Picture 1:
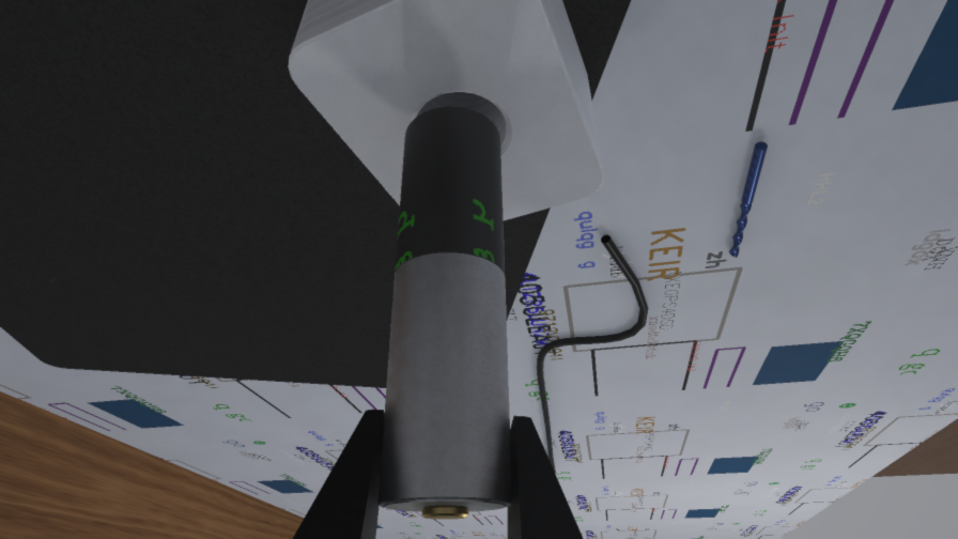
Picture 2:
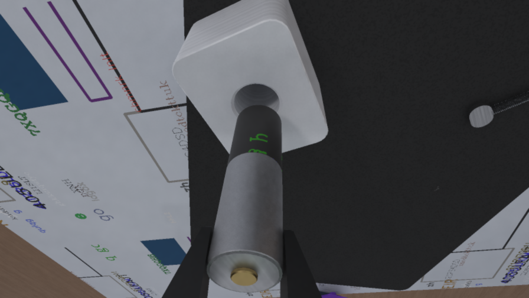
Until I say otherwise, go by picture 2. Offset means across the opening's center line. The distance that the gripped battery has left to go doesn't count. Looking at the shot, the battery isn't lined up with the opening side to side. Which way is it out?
Right
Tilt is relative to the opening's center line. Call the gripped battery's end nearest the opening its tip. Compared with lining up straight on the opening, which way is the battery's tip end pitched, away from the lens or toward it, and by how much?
Away from the lens, 6°
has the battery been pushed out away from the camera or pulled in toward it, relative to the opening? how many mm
pushed out away from the camera, 4.4 mm
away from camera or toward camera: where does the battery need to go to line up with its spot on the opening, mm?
toward camera, 4.4 mm
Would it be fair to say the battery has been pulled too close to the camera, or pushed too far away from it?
pushed
